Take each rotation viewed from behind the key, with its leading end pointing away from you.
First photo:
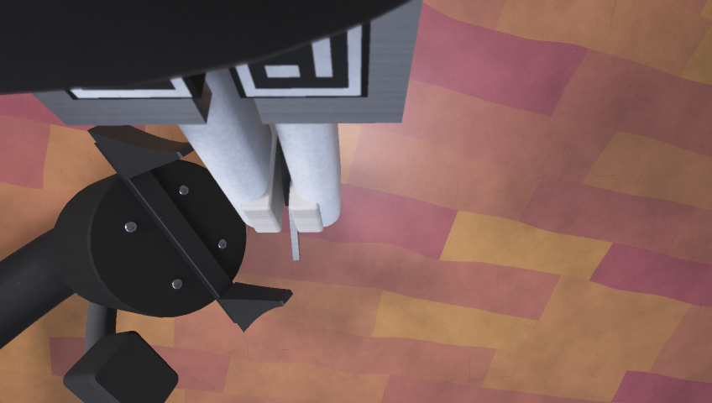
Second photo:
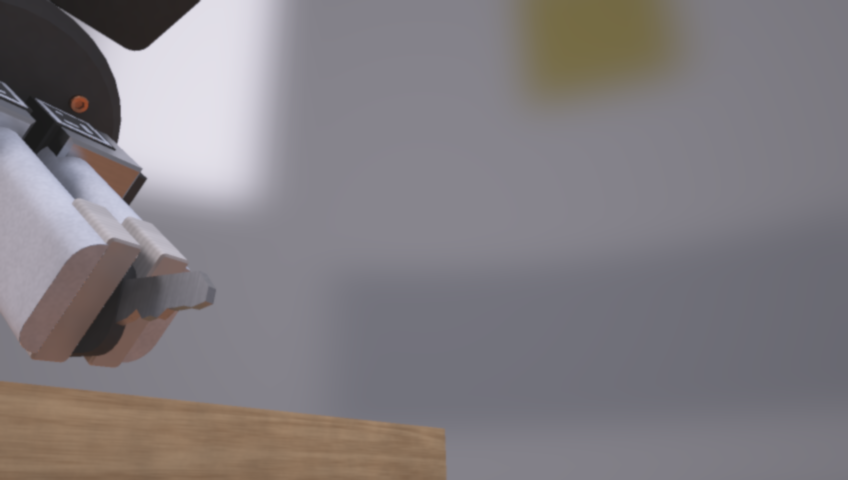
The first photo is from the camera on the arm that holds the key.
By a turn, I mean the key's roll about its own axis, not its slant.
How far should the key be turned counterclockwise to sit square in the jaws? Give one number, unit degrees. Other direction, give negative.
-6
